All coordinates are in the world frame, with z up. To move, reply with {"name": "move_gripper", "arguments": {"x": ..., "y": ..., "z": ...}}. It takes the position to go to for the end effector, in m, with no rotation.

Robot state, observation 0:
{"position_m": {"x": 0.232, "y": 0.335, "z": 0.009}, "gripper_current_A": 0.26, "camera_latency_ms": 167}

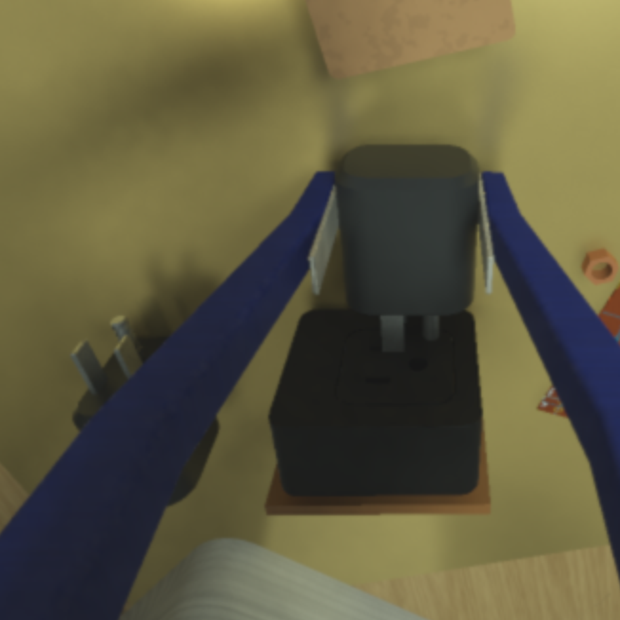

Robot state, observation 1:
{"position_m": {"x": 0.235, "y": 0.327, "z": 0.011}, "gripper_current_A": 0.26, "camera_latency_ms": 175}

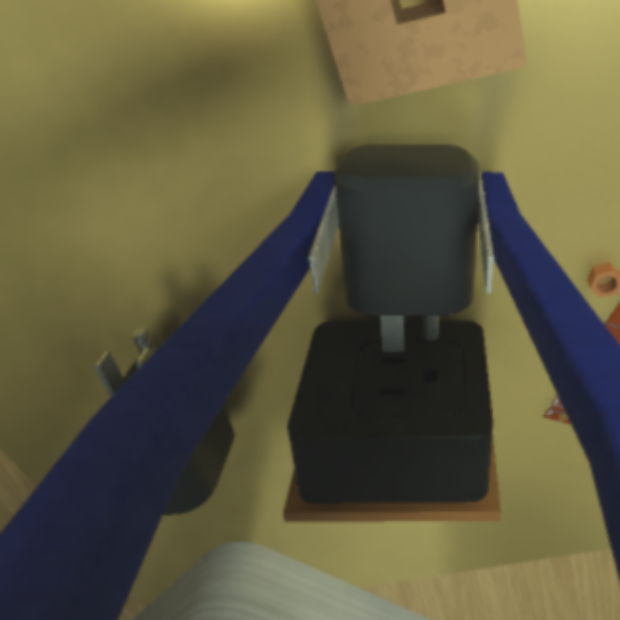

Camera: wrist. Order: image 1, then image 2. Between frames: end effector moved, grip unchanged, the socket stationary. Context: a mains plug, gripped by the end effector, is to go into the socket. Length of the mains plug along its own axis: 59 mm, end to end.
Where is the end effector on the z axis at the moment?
0.011 m
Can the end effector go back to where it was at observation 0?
{"name": "move_gripper", "arguments": {"x": 0.232, "y": 0.335, "z": 0.009}}
